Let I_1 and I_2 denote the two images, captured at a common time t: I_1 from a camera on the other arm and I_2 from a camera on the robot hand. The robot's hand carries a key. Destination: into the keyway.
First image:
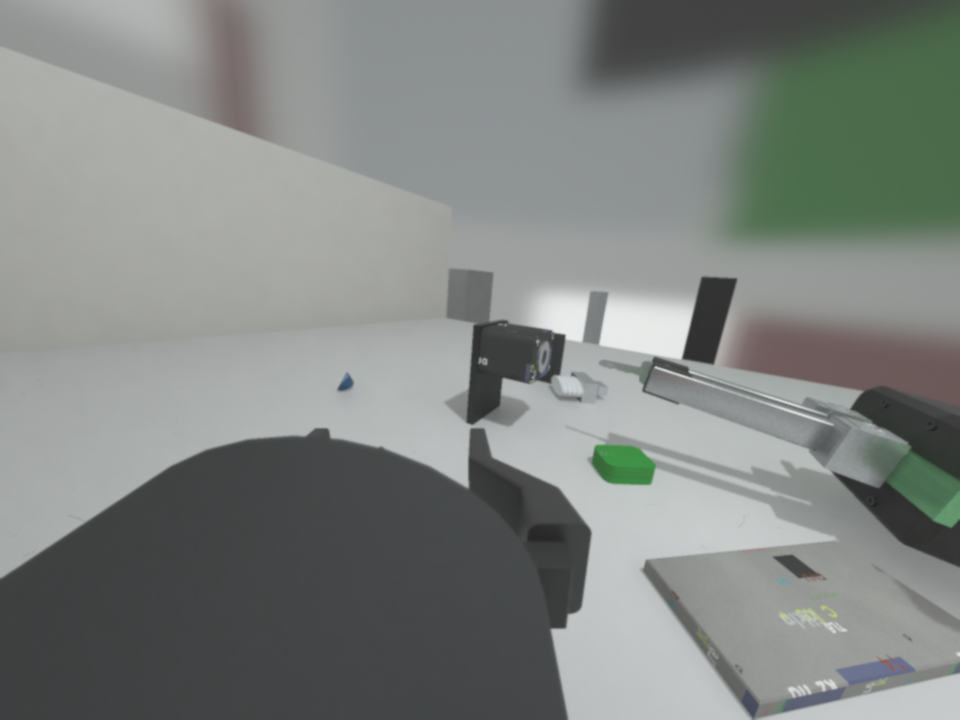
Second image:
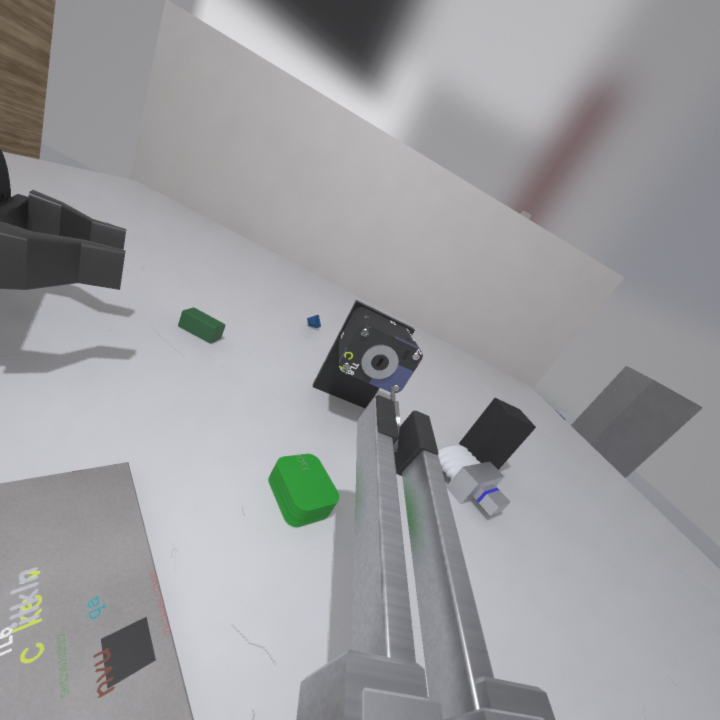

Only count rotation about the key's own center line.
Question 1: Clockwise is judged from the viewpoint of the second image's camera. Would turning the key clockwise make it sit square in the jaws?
yes

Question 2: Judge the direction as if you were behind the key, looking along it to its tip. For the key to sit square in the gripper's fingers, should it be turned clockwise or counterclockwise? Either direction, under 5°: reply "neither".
clockwise

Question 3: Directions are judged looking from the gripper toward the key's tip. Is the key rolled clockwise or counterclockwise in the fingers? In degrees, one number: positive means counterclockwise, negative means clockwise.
26

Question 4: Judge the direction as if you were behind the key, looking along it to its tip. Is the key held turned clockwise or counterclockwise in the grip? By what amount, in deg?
counterclockwise, 26°
